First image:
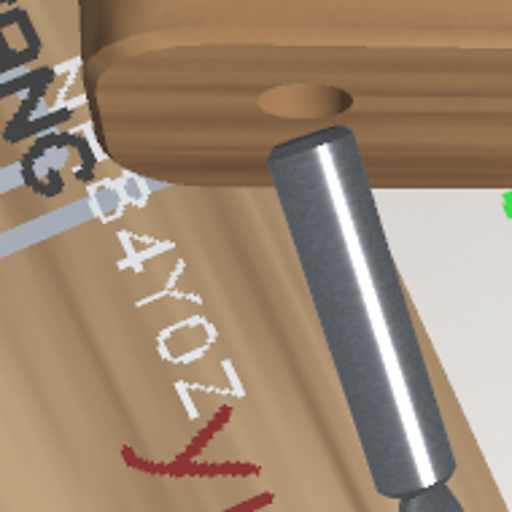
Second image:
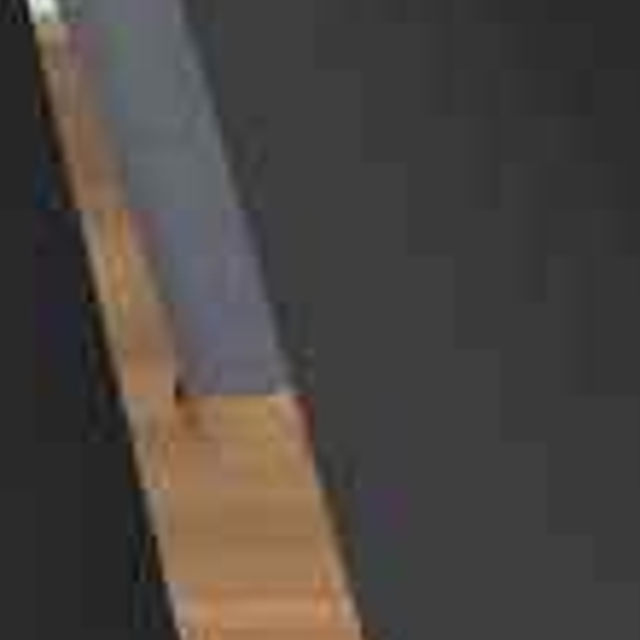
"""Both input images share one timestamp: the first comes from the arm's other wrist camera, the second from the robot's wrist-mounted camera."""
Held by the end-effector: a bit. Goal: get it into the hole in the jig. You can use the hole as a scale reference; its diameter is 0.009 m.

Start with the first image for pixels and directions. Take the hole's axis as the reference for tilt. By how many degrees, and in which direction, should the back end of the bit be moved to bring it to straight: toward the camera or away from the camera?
23°, toward the camera
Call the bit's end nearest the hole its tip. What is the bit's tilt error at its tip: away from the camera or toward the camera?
The tip is off by 23° toward the camera.
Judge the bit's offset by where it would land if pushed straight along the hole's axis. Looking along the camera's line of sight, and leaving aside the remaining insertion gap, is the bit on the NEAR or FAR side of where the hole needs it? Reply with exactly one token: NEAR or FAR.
FAR
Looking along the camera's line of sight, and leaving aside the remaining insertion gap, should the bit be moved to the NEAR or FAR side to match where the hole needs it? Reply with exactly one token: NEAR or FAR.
NEAR
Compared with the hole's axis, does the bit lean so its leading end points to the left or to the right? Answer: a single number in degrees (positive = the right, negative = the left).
-17
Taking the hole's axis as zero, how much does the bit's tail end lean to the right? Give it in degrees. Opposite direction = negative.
17
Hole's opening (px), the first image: (305, 101)
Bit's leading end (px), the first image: (306, 136)
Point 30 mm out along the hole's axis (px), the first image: (318, 422)
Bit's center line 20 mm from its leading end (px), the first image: (372, 341)
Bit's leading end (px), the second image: (253, 358)
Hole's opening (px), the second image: (251, 397)
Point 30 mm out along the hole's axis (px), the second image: (312, 120)
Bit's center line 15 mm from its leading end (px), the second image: (189, 160)
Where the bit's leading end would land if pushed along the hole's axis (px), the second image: (248, 382)
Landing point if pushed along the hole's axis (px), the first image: (305, 105)
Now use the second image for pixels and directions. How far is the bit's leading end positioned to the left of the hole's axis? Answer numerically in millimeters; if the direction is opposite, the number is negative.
0.3
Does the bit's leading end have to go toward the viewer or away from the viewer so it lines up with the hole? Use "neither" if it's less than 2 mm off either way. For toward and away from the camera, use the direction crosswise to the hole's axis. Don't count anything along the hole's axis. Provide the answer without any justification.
neither
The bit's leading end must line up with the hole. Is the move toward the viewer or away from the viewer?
Toward
